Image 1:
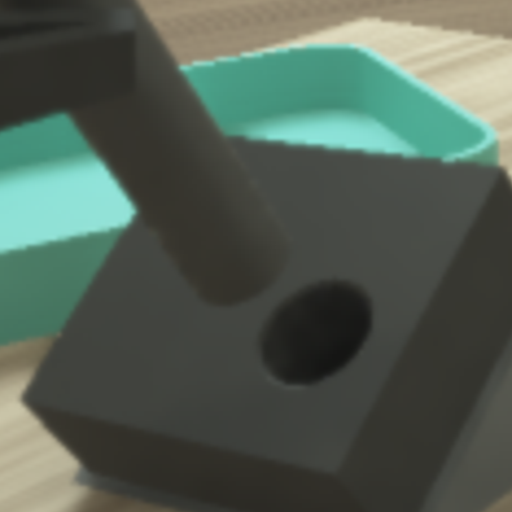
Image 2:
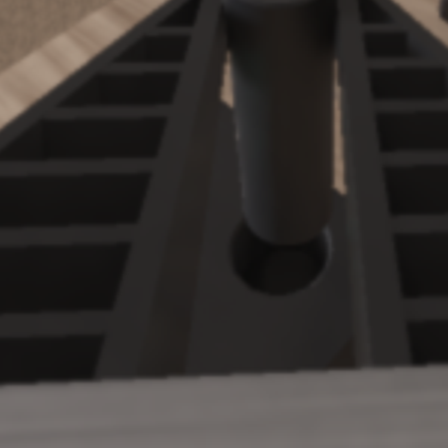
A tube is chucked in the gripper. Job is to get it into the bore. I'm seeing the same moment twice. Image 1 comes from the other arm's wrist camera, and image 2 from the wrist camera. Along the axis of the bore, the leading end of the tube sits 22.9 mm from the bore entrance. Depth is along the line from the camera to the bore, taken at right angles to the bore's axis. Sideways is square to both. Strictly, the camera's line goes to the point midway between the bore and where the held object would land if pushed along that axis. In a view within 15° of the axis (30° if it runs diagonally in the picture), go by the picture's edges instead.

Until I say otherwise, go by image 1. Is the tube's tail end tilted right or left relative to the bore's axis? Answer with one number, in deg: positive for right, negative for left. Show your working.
Tip at [241, 262]
30 mm back along its center line: [153, 134]
If it were straight, that would be at [147, 138]
The difference has a component of 7.1 px right
At about 6.85 px/mm, that's 7.1 / 6.85 = 1.0 mm
Its tail end leans asin(1.0 / 30) = 2° that way, so its tip points left
So: 2
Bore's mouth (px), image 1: [314, 332]
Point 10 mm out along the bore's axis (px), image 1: [286, 296]
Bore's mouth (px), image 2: [280, 248]
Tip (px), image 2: [288, 205]
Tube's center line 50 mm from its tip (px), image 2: [282, 47]
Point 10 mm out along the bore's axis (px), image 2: [279, 226]
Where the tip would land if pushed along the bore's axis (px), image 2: [291, 257]
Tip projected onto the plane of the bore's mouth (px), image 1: [305, 346]
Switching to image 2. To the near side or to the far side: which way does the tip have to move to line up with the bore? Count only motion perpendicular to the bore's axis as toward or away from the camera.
Far side
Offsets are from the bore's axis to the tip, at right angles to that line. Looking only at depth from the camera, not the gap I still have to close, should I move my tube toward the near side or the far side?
Toward the far side.
